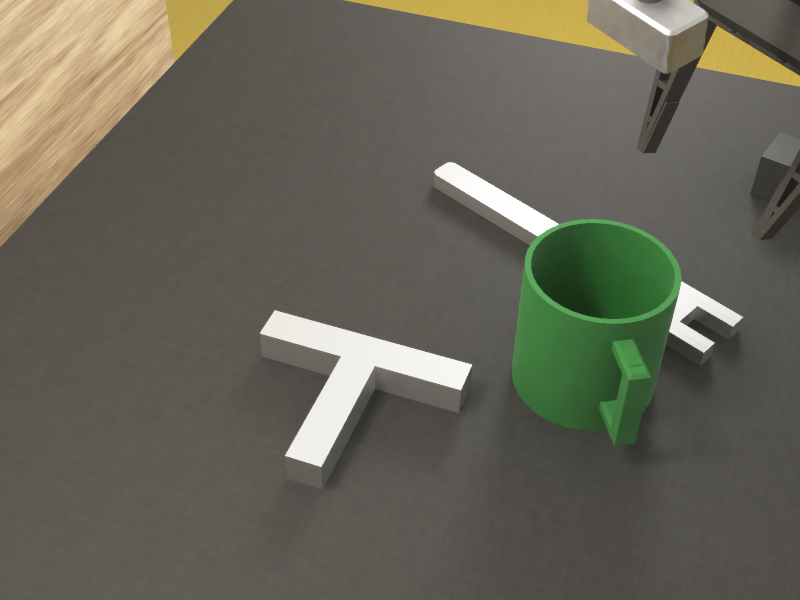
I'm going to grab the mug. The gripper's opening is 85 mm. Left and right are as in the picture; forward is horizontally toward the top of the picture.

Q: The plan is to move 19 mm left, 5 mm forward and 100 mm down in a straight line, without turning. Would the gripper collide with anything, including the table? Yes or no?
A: No
